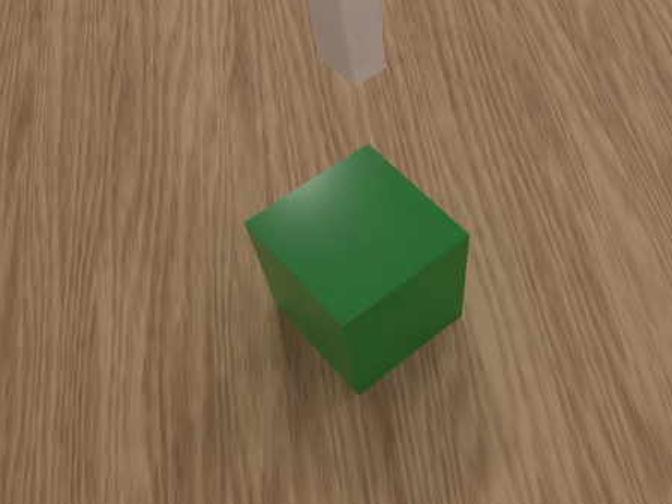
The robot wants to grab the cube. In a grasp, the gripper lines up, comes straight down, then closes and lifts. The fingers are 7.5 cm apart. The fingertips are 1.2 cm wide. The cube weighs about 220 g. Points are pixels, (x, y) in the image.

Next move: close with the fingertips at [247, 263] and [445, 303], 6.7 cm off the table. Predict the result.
The fingers miss it, and close on air.
